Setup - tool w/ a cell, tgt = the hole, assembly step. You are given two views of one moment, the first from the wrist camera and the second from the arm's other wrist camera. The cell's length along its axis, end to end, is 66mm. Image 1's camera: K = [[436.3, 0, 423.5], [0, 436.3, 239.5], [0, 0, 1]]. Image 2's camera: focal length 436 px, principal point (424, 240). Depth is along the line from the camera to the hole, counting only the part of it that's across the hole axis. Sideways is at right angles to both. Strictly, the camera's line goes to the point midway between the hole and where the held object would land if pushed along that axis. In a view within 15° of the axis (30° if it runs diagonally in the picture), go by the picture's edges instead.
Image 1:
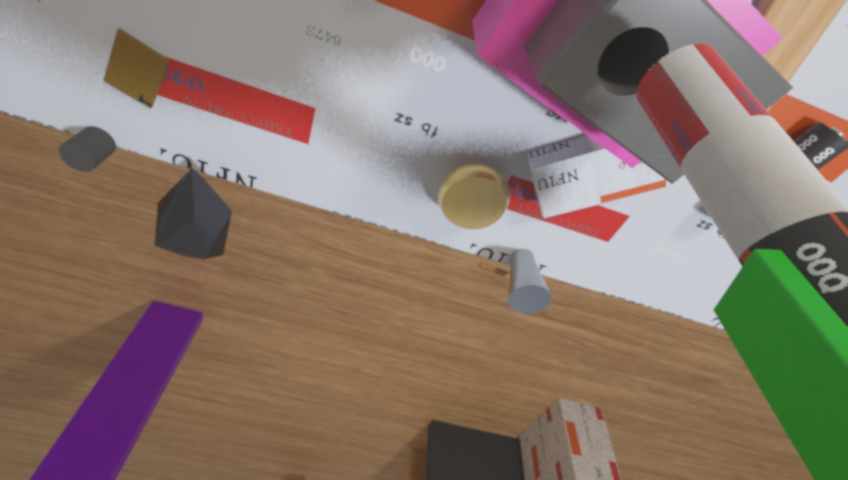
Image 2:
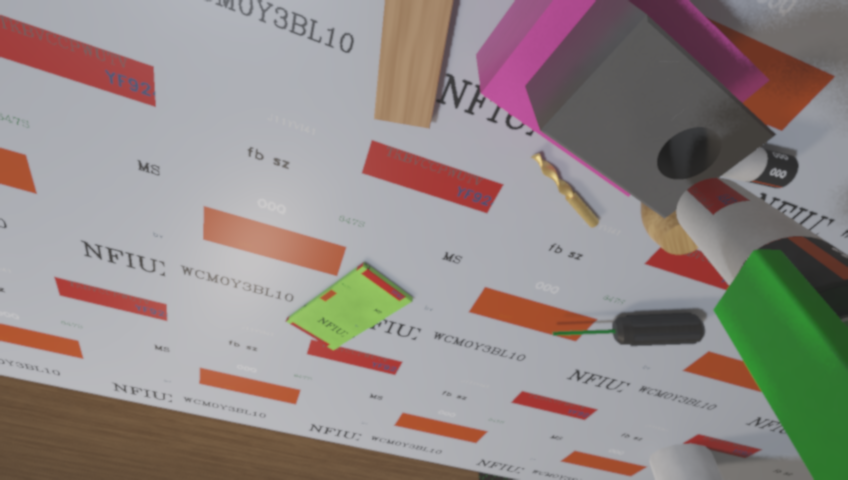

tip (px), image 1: (675, 77)
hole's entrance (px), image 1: (632, 63)
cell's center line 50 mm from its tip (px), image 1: (805, 256)
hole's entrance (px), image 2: (688, 154)
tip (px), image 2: (711, 207)
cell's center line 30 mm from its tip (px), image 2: (754, 247)
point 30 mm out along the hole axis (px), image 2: (733, 208)
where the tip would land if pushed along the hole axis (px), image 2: (679, 166)
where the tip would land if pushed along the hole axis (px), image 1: (642, 46)

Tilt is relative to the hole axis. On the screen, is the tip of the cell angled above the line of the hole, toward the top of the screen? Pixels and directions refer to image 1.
Yes

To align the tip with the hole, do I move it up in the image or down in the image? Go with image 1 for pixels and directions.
down

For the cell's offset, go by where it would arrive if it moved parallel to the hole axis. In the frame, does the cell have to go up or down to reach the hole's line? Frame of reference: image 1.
It has to go down in the frame.

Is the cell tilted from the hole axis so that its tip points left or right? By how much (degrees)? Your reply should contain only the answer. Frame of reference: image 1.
left, 12 deg

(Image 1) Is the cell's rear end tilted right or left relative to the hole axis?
right

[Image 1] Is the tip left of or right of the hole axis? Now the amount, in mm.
right, 1 mm

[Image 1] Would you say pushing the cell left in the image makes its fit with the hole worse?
No
